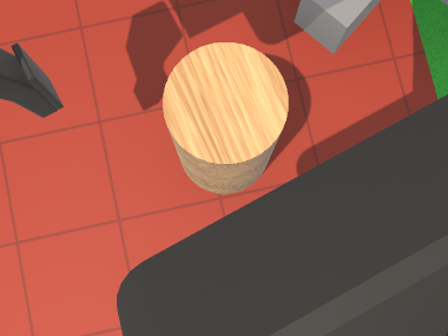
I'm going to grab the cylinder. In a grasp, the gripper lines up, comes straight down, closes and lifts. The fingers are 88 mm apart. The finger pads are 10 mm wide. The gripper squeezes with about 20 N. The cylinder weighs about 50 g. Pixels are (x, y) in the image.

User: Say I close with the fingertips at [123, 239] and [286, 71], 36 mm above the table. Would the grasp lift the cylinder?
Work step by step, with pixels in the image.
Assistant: Way in: clear.
The fingers overlap it by 32 mm from their tips.
Width at the pads: 39 mm
Once gripped, the pads press on it head-on.
Weight: about 50 g
Center of mass: [224, 129], 2 mm horizontally from the middle of where it's gripped
The pads can hold that.
Answer: Yes.
